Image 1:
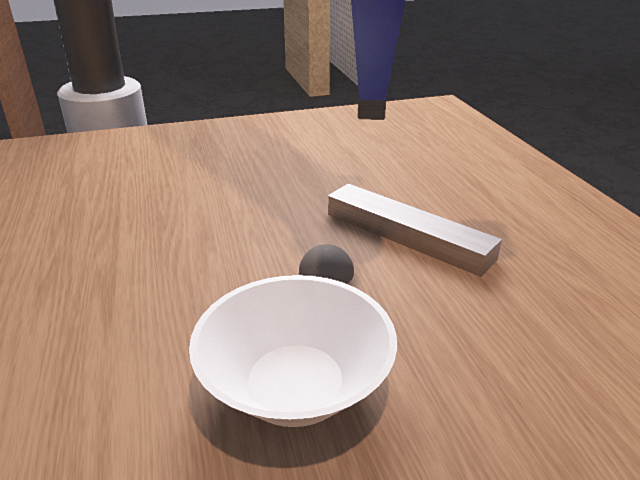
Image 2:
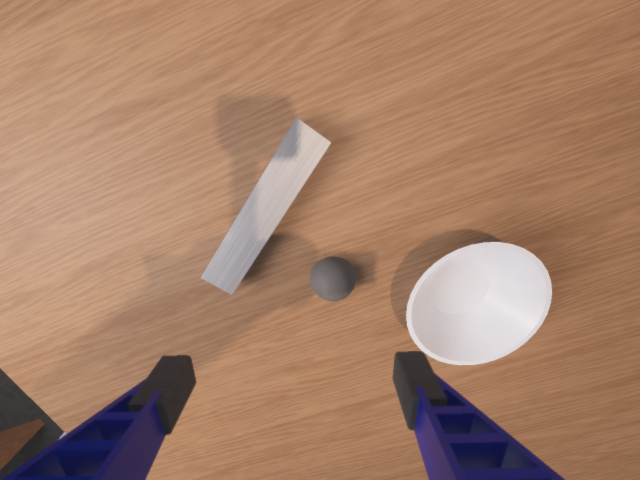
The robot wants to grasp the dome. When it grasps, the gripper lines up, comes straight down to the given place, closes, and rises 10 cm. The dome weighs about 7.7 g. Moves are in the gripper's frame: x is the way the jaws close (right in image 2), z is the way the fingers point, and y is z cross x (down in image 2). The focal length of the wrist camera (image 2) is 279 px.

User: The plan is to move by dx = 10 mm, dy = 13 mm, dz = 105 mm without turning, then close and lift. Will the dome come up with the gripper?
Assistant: No
